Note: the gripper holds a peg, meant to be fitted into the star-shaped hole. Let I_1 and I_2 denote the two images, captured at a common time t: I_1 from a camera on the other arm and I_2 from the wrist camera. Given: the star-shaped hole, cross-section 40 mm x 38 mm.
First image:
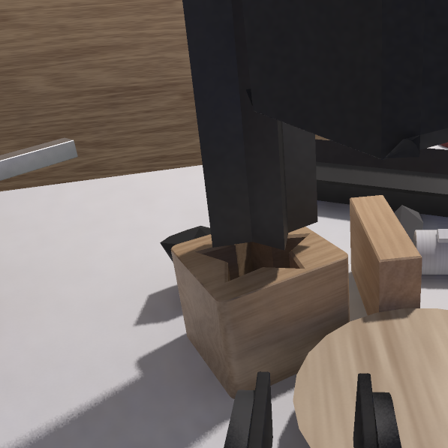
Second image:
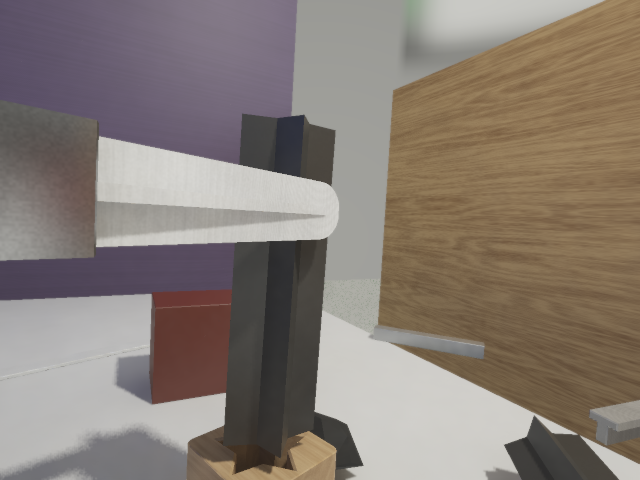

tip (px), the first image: (260, 227)
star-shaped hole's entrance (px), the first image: (256, 250)
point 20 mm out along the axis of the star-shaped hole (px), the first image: (251, 199)
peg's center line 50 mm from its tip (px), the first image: (249, 84)
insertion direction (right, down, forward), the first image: [0.05, 0.90, 0.43]
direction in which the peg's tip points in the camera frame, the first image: [0.03, 0.91, 0.42]
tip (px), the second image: (266, 428)
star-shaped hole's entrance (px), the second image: (262, 445)
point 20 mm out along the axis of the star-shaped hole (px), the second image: (264, 401)
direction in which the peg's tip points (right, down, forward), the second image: [-0.07, 0.99, 0.07]
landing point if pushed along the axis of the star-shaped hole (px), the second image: (265, 447)
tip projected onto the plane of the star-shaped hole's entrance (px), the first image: (262, 248)
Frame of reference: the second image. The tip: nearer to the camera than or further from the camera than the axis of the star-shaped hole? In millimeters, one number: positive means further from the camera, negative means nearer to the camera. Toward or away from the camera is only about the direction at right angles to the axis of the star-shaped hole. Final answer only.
-1.8
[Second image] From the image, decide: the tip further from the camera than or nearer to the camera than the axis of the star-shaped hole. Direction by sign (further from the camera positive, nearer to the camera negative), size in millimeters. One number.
-1.8
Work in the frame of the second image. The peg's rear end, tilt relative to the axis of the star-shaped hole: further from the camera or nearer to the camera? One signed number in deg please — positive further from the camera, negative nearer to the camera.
-1
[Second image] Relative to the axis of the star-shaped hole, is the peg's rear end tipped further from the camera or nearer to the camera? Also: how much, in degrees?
nearer, 1°
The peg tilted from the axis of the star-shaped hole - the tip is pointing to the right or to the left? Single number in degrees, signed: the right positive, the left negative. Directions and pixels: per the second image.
-1
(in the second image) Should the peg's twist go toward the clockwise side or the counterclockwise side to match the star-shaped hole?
counterclockwise
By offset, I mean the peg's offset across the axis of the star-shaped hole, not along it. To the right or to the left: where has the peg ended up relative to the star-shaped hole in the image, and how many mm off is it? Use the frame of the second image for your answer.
To the right, 1.5 mm
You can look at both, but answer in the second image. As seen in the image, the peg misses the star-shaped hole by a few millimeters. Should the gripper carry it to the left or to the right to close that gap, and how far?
To the left, 1.5 mm
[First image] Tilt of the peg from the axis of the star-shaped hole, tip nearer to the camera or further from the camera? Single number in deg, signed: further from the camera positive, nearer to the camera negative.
-1
